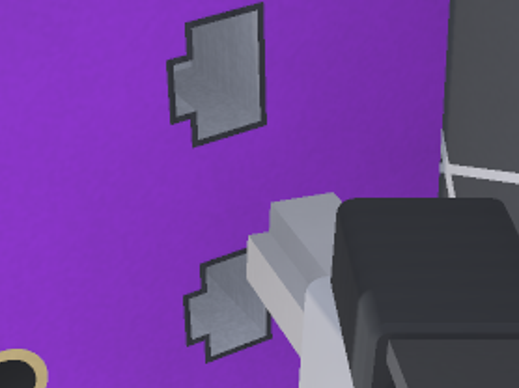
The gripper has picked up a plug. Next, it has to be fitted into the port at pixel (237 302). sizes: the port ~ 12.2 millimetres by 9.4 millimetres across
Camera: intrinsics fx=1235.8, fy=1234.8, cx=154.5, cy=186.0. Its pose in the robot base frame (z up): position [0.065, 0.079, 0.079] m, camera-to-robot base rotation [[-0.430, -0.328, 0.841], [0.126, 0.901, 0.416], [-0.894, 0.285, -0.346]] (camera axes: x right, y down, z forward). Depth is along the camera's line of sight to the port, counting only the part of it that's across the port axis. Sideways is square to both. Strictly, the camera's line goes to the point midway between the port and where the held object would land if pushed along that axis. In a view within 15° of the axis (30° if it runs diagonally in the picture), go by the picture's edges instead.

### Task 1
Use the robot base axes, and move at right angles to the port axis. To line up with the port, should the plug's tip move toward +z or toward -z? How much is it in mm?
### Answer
2.3 mm +z
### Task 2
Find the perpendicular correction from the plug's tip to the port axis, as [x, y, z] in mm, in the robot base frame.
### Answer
[1.5, 11.8, 2.3]
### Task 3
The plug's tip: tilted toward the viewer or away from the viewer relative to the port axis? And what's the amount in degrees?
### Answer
5.8 degrees away
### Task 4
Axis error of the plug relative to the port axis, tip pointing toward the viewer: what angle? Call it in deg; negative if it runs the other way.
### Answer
-5.8
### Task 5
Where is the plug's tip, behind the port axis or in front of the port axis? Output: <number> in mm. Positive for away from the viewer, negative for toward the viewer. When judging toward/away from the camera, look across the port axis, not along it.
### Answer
-8.5
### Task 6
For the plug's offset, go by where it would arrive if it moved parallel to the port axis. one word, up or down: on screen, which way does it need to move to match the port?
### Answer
down
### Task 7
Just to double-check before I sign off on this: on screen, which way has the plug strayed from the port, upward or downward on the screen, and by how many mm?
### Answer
Upward, 8.6 mm
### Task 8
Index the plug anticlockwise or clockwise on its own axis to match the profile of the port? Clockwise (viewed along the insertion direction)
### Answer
anticlockwise
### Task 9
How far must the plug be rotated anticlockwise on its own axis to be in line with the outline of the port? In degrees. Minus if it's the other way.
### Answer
+4.4
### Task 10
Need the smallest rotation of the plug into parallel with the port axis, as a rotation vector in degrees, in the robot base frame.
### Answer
[-1, -9, -1]
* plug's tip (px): [297, 246]
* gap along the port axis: 9.1 mm
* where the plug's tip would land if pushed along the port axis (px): [251, 205]
